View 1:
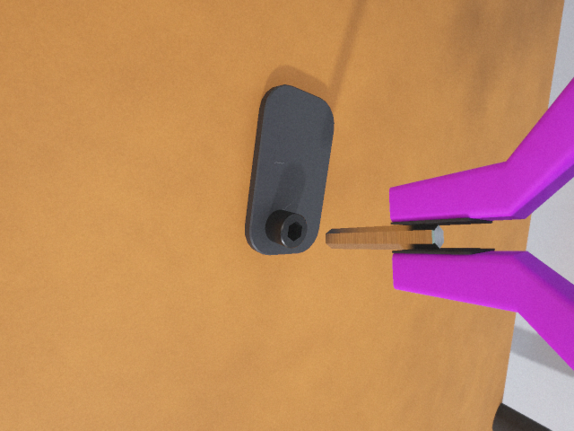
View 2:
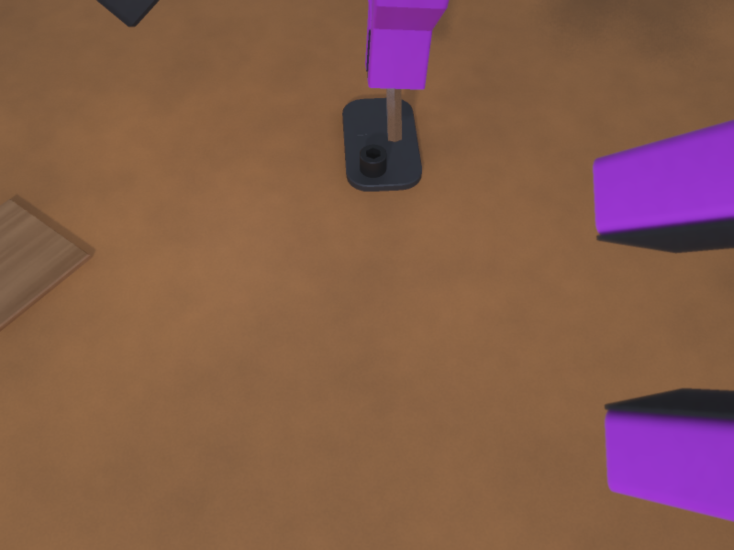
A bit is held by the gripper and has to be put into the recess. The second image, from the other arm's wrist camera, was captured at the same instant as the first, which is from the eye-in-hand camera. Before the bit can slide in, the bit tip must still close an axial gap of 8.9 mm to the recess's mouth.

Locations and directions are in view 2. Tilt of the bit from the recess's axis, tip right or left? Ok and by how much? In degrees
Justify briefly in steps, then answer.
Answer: Tip at (394, 138)
20 mm back along its center line: (394, 97)
If it were straight, that would be at (395, 103)
The difference has a component of 2.0 px left
At about 2.35 px/mm, that's 2.0 / 2.35 = 0.9 mm
Its back end leans asin(0.9 / 20) = 3° that way, so its tip points right
=> right, 3°

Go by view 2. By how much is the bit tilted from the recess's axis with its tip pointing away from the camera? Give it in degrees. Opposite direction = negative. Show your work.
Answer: If it were straight, the bit would be seen about 48° from end-on
It's seen about 62° from end-on
Its back end leans 62 - 48 = 14° away from the camera, so its tip points towards the camera
=> -14
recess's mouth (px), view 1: (295, 231)
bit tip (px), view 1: (330, 238)
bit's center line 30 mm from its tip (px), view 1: (411, 237)
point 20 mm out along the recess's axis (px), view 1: (337, 244)
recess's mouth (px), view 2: (373, 153)
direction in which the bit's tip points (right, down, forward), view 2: [0.04, 0.77, 0.63]
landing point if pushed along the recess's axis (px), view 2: (393, 153)
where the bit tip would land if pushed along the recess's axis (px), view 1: (313, 233)
